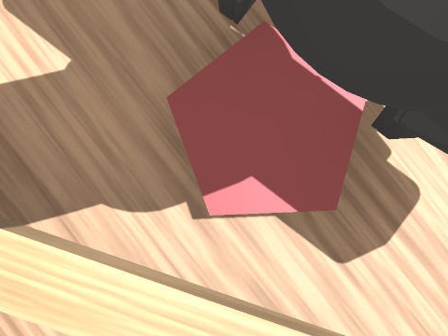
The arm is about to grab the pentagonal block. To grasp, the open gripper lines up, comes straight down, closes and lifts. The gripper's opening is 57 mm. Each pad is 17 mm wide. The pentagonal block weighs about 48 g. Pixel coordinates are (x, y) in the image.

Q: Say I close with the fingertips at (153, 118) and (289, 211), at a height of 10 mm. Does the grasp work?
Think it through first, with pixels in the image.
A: Way in: a finger hits the pentagonal block at (293, 212).
Answer: No.
